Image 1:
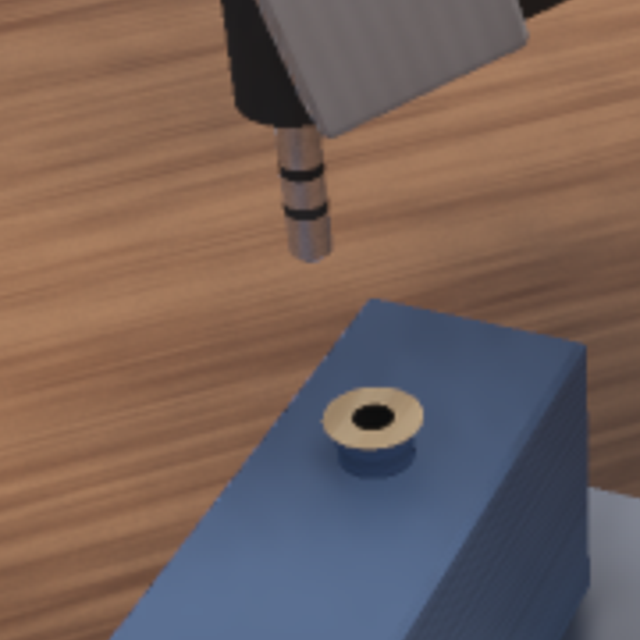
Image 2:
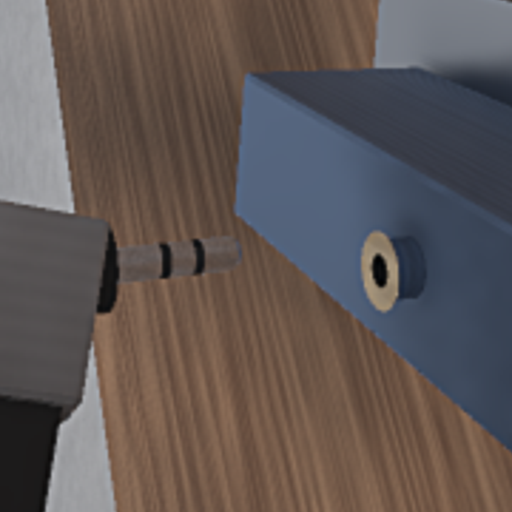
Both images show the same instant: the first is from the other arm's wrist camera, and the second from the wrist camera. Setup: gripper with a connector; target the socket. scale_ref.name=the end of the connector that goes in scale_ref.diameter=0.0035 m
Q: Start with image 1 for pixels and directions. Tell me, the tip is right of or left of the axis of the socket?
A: Left
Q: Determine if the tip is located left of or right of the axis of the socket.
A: Left
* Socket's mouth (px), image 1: x=373, y=417
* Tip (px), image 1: x=311, y=254
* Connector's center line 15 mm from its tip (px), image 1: x=292, y=85
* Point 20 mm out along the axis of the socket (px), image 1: x=353, y=216
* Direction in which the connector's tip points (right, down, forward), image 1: [-0.01, 0.72, 0.69]
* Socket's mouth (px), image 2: x=380, y=270
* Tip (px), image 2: x=236, y=252
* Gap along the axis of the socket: 16.7 mm
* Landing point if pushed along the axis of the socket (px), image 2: x=375, y=237
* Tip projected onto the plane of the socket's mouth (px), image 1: x=330, y=420
